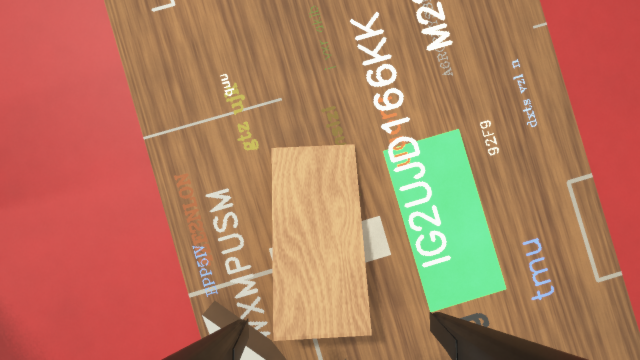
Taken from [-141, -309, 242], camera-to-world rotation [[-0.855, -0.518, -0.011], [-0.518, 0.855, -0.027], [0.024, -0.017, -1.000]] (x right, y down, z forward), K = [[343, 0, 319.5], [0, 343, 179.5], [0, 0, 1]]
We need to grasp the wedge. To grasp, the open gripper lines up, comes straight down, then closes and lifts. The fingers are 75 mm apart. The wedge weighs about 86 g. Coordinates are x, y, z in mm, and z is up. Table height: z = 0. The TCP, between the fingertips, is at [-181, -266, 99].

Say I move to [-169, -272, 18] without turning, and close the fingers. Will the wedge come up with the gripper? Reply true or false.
true
